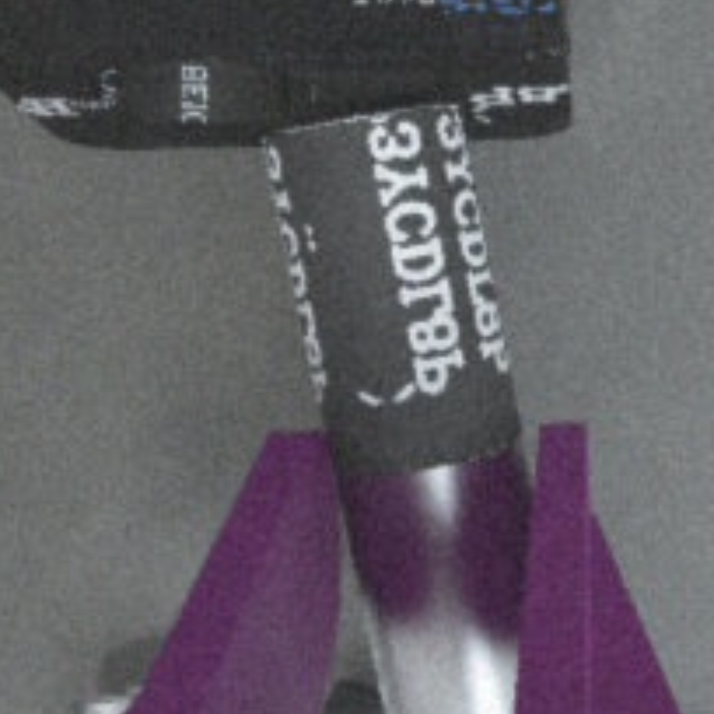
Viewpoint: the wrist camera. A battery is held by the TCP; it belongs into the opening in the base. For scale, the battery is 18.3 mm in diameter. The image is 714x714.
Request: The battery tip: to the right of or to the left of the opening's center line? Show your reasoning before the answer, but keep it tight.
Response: Tip at (360, 118), opening at (204, 92)
Gap along the axis ≈ 2.7 mm
Pushed straight in, it lands at (360, 89)
Its miss has a component of 156.0 px right
Scale that way ≈ 11.12 px/mm
Offset = 156.0 / 11.12 = 14.0 mm
Answer: right
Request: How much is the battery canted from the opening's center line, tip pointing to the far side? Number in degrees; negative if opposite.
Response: -14
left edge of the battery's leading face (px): (261, 135)
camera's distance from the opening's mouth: 18.2 cm
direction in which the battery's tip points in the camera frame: [-0.17, -0.96, -0.21]
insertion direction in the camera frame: [-0.03, -1.00, 0.07]
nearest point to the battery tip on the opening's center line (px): (204, 121)
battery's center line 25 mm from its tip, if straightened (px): (366, 388)
